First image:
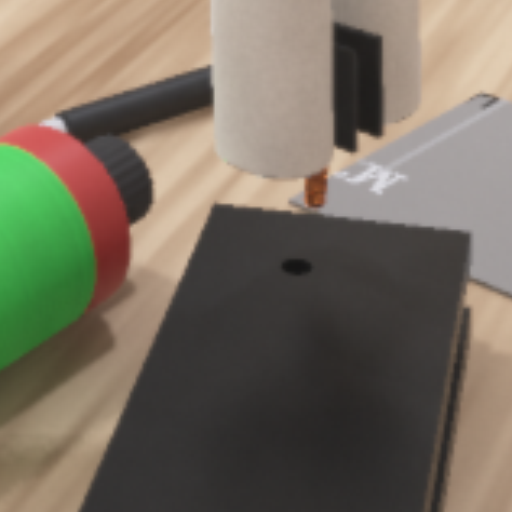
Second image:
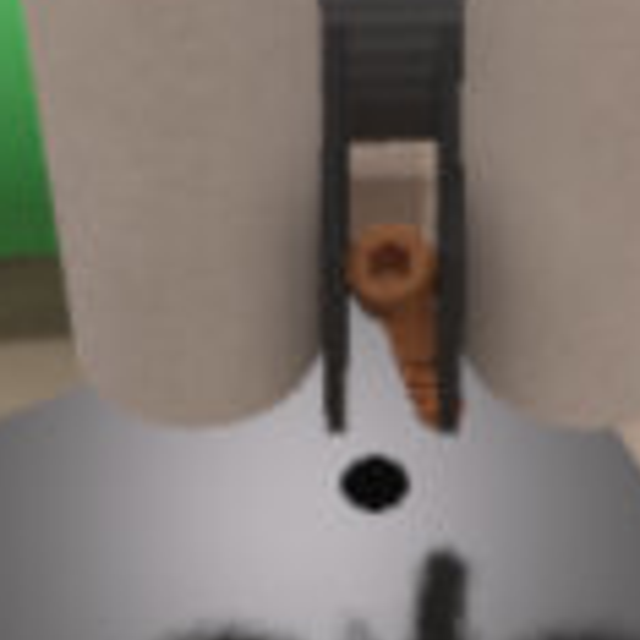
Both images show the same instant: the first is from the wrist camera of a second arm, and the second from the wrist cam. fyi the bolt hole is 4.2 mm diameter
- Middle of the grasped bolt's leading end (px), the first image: (314, 201)
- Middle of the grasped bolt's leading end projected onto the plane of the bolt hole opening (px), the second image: (438, 489)
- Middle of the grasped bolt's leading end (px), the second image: (440, 408)
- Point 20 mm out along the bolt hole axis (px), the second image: (373, 274)
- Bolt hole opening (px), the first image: (296, 266)
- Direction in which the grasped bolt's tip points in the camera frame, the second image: [0.16, 0.46, 0.88]
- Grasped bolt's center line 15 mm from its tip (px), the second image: (399, 295)
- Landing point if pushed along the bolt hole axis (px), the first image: (315, 256)
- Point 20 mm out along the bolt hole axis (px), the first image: (293, 130)
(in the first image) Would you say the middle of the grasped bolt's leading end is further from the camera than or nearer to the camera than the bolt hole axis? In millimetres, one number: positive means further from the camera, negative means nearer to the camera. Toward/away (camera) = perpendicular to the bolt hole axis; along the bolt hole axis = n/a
3
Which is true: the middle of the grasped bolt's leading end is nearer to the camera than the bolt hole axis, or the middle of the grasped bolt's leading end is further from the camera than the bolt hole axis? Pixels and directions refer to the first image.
Further
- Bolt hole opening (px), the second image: (374, 483)
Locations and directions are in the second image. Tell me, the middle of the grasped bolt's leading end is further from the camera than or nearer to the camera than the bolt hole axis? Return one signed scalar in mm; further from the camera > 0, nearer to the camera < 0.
0
